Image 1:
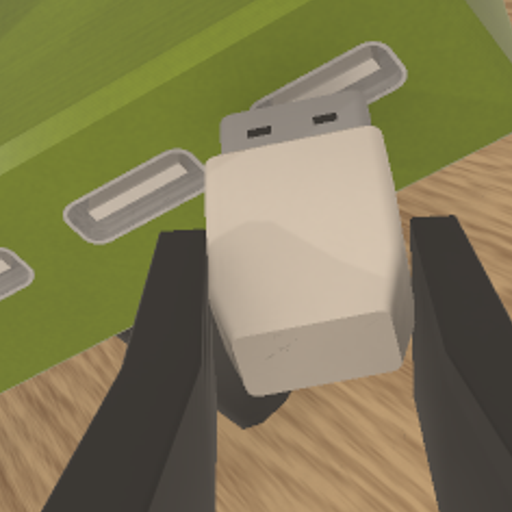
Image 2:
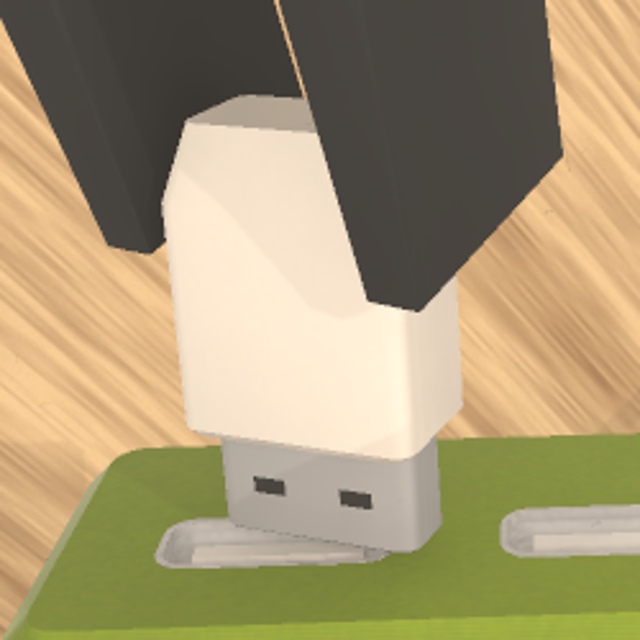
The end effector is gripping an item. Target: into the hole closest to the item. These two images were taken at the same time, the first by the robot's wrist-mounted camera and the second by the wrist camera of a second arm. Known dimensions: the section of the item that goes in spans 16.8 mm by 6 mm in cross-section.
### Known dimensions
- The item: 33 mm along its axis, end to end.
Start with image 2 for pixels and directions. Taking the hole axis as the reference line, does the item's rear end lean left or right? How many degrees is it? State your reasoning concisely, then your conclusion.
Tip at (335, 522)
30 mm back along its center line: (305, 157)
If it were straight, that would be at (309, 155)
The difference has a component of 4.4 px left
At about 13.92 px/mm, that's 4.4 / 13.92 = 0.3 mm
Its rear end leans asin(0.3 / 30) = 1° that way, so its tip points right
Answer: Left, 1°
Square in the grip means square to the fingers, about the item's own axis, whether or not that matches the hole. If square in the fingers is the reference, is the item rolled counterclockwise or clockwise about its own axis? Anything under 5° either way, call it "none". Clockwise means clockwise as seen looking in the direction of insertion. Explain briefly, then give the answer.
Across its tip, its midline runs from (241, 507) to (432, 538)
Square in the fingers, that would run from (253, 499) to (422, 547)
So it's rolled about 10° counterclockwise
Answer: Counterclockwise
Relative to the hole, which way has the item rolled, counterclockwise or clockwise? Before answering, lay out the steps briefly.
Across its tip, its midline runs from (241, 507) to (432, 538)
Matched to the hole, that would run from (227, 526) to (441, 518)
So it's rolled about 21° clockwise
Answer: Clockwise
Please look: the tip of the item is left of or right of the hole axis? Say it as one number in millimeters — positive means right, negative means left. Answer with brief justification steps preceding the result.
Tip at (335, 522), hole at (279, 540)
Gap along the axis ≈ 1.4 mm
Pushed straight in, it lands at (336, 538)
Its miss has a component of 57.2 px right
Scale that way ≈ 12.93 px/mm
Offset = 57.2 / 12.93 = 4.4 mm
Answer: +4.4
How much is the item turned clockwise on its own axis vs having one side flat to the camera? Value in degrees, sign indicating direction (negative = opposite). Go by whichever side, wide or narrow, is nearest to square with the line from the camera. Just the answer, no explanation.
+30
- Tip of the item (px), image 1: (295, 120)
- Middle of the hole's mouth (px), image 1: (327, 94)
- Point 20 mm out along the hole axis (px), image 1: (343, 223)
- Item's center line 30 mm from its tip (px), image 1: (315, 327)
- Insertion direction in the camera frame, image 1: [-0.05, -0.55, 0.84]
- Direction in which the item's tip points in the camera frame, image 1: [-0.05, -0.53, 0.85]
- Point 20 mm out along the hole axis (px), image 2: (259, 303)
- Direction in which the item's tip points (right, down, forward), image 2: [0.02, 0.95, 0.32]
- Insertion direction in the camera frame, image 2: [0.01, 0.95, 0.30]
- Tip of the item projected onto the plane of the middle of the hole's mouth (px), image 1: (294, 113)
